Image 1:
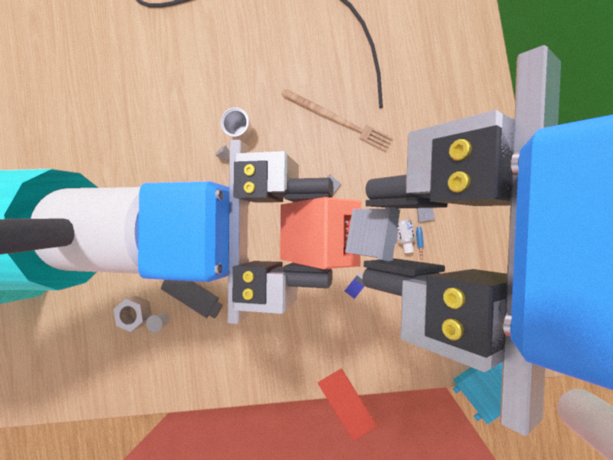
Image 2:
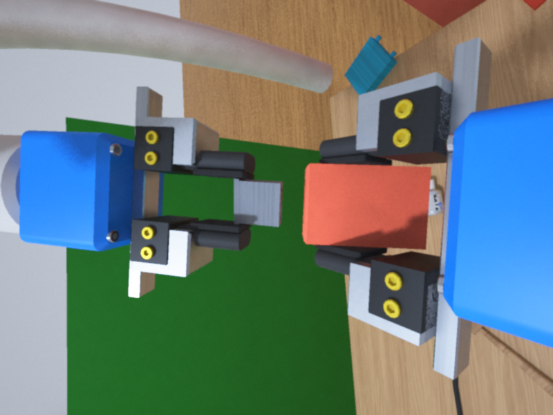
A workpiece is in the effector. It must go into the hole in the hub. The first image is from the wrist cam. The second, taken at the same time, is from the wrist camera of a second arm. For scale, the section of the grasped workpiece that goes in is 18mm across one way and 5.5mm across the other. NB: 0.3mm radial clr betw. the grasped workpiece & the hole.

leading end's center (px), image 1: [353, 231]
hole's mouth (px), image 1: [349, 235]
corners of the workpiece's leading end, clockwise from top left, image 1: [352, 209], [361, 212], [354, 254], [344, 252]
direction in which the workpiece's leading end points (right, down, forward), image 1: [-0.59, -0.04, 0.81]
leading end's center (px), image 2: [281, 204]
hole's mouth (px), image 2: [304, 200]
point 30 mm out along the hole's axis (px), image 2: [235, 198]
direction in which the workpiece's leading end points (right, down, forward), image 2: [0.98, 0.08, -0.17]
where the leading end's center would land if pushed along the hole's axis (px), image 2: [304, 205]
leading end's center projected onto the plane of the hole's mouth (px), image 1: [339, 231]
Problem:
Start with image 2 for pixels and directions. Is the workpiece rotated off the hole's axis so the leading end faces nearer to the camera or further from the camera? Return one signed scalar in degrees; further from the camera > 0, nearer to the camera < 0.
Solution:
-6
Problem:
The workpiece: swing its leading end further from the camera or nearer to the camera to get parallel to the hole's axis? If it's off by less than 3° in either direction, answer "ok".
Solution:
further
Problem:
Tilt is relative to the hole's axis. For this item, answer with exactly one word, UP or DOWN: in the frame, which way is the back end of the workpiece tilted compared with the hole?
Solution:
UP
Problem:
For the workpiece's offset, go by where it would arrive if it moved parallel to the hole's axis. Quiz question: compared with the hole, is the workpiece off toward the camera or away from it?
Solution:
Toward it
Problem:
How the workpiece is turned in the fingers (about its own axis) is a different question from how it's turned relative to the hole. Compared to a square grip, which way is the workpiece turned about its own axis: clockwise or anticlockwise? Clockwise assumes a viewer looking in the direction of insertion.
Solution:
clockwise
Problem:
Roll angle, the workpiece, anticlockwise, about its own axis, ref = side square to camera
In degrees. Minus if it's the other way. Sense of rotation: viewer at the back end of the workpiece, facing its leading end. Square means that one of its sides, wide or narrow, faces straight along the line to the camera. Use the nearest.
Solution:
-13
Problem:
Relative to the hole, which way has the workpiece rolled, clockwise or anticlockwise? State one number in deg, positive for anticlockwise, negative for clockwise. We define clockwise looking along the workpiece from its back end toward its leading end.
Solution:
-11
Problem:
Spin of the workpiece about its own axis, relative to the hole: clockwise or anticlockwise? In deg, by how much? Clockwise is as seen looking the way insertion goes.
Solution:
11° clockwise
